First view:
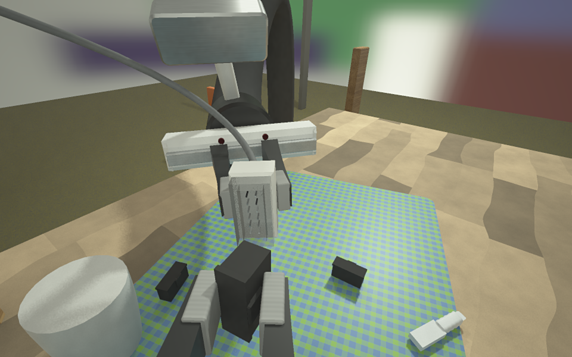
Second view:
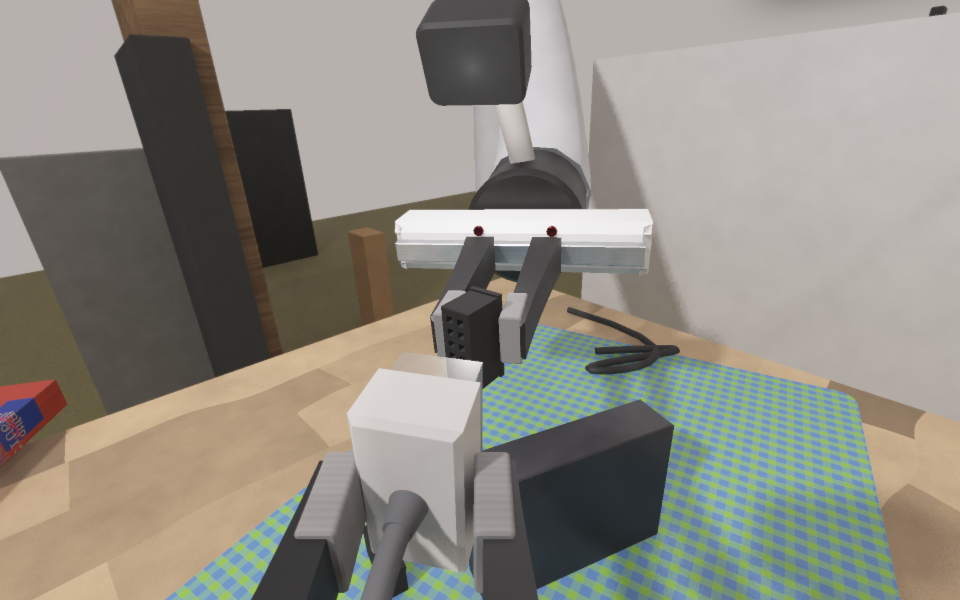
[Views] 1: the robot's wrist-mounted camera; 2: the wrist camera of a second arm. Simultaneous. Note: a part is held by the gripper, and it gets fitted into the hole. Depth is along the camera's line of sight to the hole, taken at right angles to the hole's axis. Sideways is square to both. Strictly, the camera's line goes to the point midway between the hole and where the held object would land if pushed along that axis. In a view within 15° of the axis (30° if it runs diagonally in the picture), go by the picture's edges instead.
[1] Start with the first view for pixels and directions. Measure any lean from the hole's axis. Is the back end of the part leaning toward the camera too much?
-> No
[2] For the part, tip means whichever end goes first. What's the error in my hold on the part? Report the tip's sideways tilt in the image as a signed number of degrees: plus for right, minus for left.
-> 25°
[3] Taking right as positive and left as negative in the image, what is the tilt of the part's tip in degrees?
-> 25°
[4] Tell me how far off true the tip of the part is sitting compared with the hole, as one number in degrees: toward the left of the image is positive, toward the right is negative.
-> -25°
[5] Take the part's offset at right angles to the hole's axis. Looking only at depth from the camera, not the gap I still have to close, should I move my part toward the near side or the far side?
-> Toward the near side.
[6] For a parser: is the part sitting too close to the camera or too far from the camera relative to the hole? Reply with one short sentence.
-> It is too far from the camera.
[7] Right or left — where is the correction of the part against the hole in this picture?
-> Left
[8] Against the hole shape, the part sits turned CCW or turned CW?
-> CW
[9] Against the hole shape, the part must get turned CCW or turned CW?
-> CCW
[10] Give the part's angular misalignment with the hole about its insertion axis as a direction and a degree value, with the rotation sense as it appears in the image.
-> clockwise 4 deg
